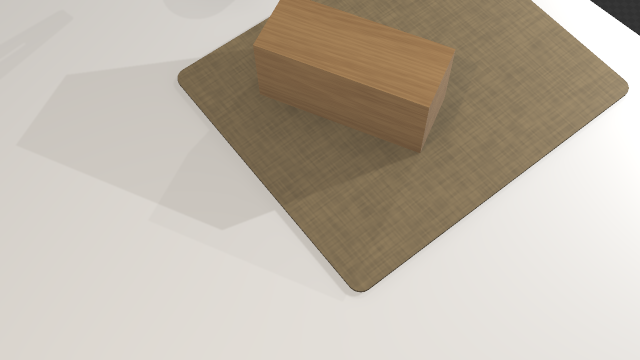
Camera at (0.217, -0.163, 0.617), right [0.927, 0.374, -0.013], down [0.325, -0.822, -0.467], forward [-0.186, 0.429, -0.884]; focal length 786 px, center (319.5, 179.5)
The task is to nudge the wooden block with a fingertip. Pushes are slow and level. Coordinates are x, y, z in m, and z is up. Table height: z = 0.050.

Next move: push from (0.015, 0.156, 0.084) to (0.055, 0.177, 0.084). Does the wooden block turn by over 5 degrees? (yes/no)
yes
